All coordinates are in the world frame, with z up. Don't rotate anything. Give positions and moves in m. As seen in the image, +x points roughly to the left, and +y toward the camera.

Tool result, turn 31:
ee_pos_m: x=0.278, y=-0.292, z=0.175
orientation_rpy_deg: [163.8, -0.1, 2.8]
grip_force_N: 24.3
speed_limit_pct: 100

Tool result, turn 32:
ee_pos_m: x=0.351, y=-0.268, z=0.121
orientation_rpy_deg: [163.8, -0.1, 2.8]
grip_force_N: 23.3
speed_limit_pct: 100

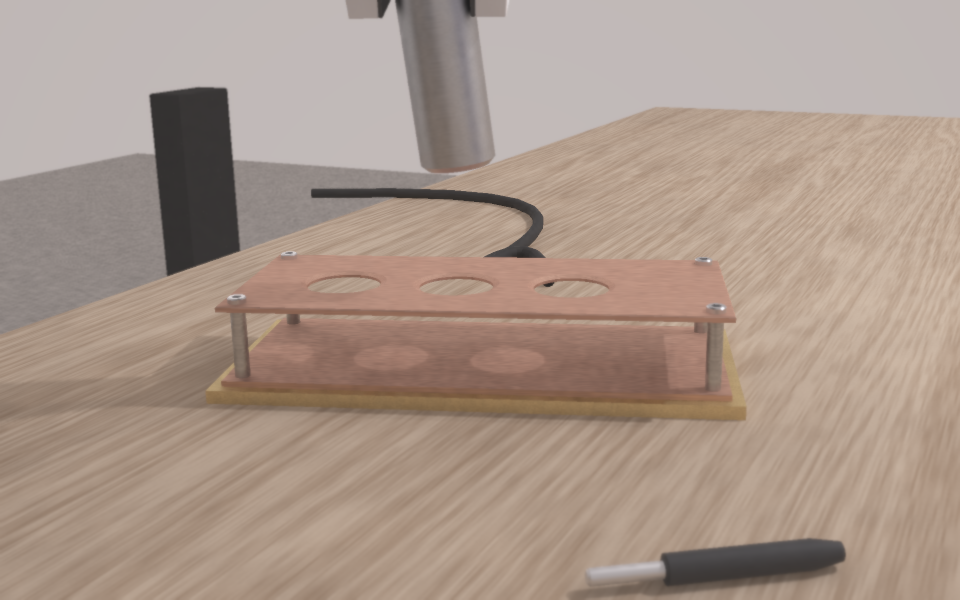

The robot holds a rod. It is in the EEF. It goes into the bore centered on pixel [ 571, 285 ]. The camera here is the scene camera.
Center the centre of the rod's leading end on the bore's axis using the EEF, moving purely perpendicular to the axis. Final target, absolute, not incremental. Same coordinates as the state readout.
x=0.315, y=-0.271, z=0.121
